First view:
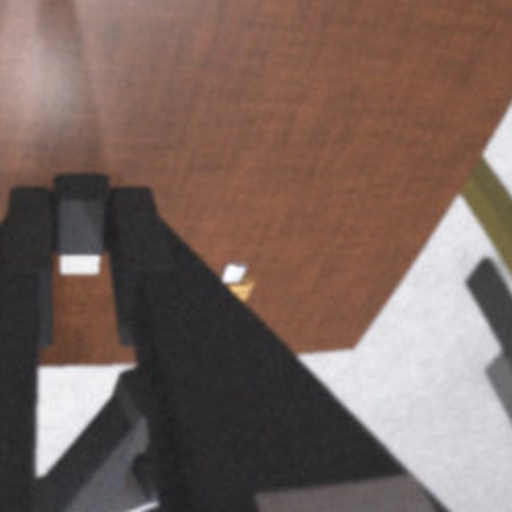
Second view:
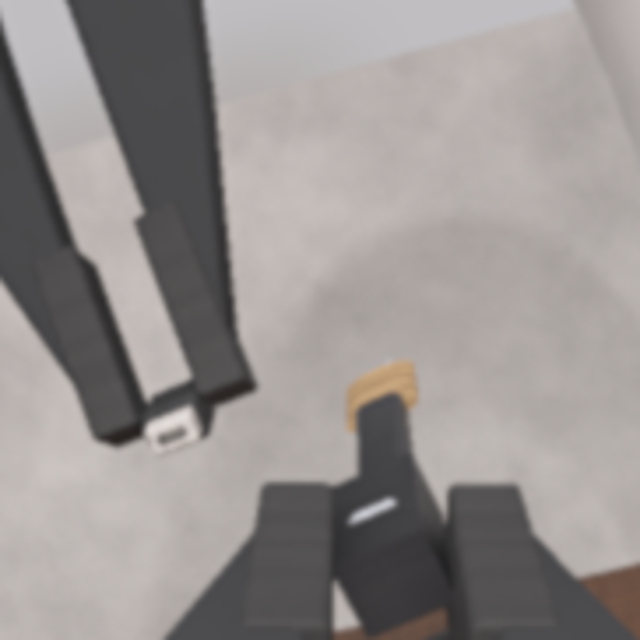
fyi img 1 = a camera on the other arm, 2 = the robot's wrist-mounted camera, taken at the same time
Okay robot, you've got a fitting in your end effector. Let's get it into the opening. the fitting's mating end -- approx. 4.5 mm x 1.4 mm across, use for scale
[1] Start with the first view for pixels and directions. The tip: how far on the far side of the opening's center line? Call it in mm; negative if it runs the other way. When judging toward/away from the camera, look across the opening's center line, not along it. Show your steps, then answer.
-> The first view: tip at (236, 265), opening at (79, 266)
The second view: tip at (379, 367), opening at (172, 436)
Let g be the gap along the axis, d the offset away from the first view's camera, and s the offset to the right in the first view
s ≈ 33.3 mm
In the first view it looks -0.7 mm out along the axis: 0.65 g - 0.75 d + 0.12 s = -0.7
In the second view it looks -20.7 mm out along the axis: 0.25 g + 0.55 d - 0.8 s = -20.7
Solving: g = 3.4 mm, d = 9.2 mm
Answer: 9.2

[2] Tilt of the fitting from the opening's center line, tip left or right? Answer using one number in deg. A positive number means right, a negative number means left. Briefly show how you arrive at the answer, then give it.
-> Tip at (236, 265)
10 mm back along its center line: (225, 290)
If it were straight, that would be at (229, 294)
The difference has a component of 4.7 px left
At about 4.36 px/mm, that's 4.7 / 4.36 = 1.1 mm
Its rear end leans asin(1.1 / 10) = 6° that way, so its tip points right
Answer: 6

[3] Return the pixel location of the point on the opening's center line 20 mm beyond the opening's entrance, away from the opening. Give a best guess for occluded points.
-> (77, 322)

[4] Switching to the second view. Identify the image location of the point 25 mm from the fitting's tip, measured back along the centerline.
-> (383, 424)

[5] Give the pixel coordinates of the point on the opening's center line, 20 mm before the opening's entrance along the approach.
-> (160, 468)

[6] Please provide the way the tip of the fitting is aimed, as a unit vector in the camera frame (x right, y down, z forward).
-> [-0.01, -0.26, 0.97]

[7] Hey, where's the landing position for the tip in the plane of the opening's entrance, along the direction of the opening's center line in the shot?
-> (377, 364)

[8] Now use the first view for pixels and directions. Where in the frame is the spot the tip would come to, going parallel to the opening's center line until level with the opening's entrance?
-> (239, 255)

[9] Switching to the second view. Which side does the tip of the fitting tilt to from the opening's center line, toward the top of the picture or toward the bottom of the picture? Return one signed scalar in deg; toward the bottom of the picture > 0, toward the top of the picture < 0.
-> -7

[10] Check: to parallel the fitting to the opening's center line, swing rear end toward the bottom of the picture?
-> no
